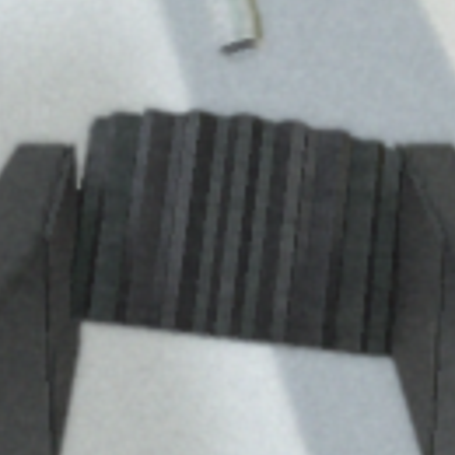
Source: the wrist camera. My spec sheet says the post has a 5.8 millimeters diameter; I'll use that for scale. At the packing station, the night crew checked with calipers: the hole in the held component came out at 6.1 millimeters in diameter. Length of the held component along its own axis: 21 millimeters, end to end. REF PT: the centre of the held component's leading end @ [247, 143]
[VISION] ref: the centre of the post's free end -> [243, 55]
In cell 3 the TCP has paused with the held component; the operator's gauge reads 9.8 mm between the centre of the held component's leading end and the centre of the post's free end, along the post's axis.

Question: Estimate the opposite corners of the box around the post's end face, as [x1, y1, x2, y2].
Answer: [225, 49, 260, 62]
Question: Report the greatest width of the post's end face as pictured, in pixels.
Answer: 36 px
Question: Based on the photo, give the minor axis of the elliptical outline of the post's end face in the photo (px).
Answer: 11 px
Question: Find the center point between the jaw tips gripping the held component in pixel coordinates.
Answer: [235, 243]
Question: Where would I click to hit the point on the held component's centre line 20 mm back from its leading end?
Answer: [226, 329]
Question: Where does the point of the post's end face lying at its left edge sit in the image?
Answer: [225, 59]
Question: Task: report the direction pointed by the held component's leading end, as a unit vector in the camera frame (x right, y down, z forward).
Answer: [0.12, -0.97, 0.21]
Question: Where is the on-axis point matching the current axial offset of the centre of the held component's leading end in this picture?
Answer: [261, 139]
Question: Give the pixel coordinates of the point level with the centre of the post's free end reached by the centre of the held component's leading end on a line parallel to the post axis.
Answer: [230, 59]
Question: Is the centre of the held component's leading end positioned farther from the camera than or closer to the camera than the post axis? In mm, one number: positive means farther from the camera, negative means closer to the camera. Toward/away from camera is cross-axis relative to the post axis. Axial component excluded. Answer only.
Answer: 0.2
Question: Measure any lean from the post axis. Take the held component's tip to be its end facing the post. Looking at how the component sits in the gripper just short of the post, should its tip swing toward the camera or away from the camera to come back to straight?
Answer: Its tip should swing 3.6° away from the camera.
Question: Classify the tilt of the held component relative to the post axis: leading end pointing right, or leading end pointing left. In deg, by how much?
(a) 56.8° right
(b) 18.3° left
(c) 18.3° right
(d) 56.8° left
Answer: c
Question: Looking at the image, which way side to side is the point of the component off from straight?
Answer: Right
